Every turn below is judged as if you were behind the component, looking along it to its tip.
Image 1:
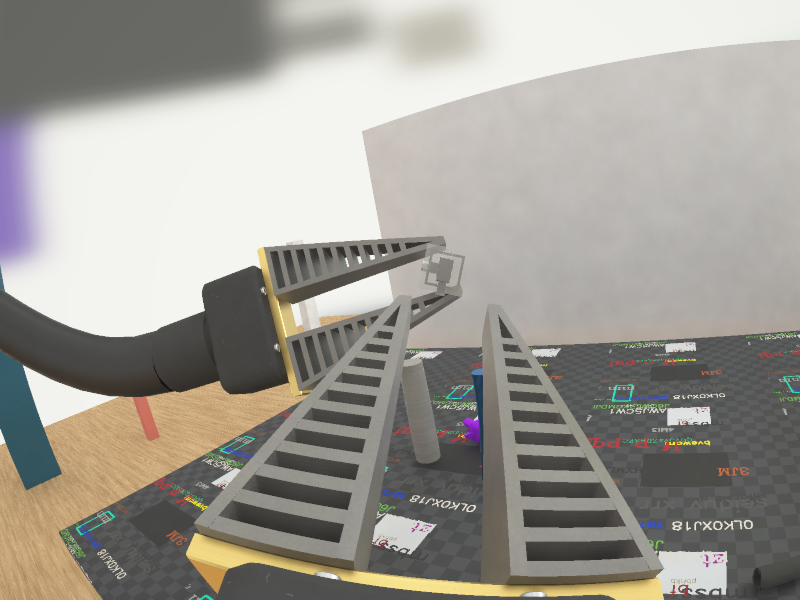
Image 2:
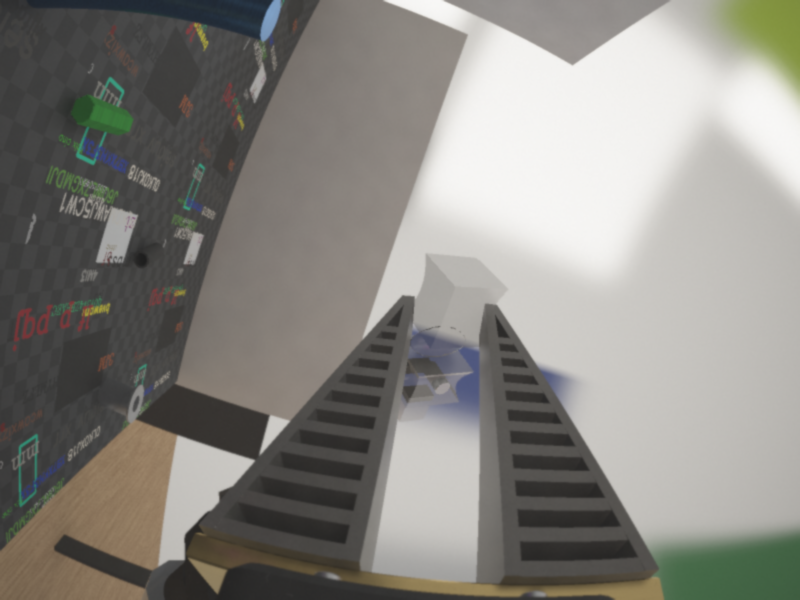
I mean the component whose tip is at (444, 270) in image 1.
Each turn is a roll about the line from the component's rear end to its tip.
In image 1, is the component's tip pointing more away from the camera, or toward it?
Toward
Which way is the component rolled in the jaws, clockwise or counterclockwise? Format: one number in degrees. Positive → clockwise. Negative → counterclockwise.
-30.3
